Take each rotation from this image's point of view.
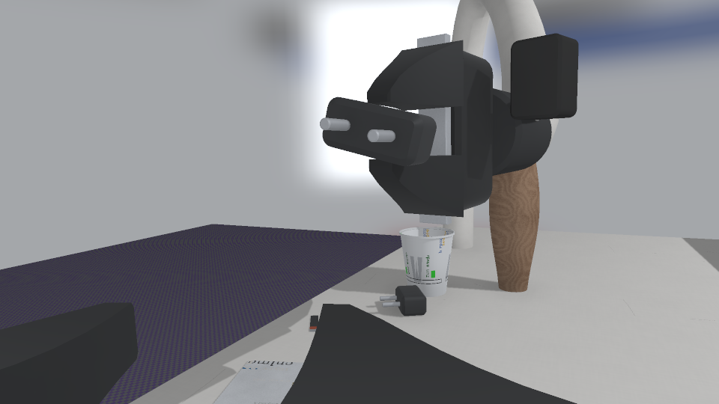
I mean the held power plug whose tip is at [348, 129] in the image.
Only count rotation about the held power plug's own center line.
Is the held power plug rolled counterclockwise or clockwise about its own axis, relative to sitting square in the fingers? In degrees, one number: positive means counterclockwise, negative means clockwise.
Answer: -15

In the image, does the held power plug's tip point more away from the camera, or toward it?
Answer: toward

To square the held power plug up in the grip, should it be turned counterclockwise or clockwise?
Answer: counterclockwise
